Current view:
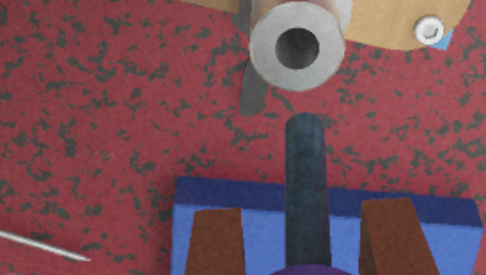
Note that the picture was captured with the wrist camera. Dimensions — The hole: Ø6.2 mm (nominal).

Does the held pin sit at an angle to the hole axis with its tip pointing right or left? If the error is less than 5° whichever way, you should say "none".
none
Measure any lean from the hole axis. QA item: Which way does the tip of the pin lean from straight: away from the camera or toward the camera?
The tip leans 10° toward the camera.
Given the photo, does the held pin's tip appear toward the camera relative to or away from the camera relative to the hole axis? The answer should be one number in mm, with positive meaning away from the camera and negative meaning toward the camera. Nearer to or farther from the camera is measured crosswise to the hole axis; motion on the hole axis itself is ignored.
+8.9
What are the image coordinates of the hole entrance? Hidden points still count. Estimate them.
(297, 48)
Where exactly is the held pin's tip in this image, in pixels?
(304, 128)
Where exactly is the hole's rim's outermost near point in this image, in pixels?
(295, 27)
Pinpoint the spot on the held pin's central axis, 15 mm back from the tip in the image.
(306, 198)
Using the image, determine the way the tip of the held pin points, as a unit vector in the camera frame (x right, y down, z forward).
[0.04, -0.69, 0.72]
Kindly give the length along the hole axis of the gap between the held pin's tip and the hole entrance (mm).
6.9
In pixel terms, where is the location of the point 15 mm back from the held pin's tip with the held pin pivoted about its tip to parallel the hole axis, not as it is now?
(307, 182)
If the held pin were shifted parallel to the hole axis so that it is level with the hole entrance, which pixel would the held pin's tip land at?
(303, 106)
